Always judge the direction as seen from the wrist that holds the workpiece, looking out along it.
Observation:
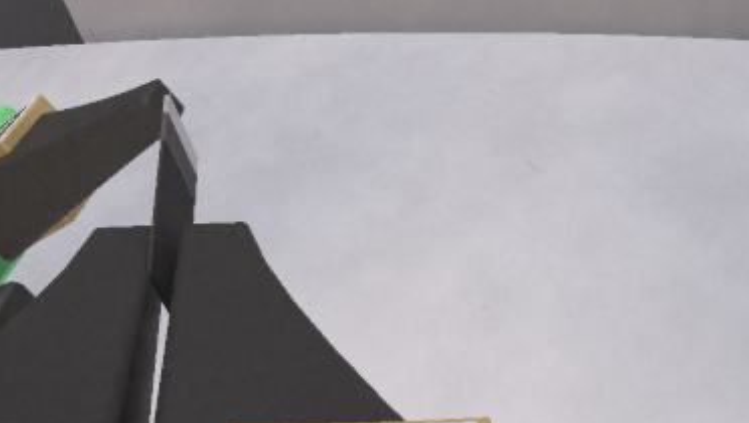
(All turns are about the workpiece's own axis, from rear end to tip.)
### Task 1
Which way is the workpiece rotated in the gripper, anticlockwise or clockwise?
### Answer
anticlockwise
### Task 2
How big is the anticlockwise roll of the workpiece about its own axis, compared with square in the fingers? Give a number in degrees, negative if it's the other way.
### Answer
15.9
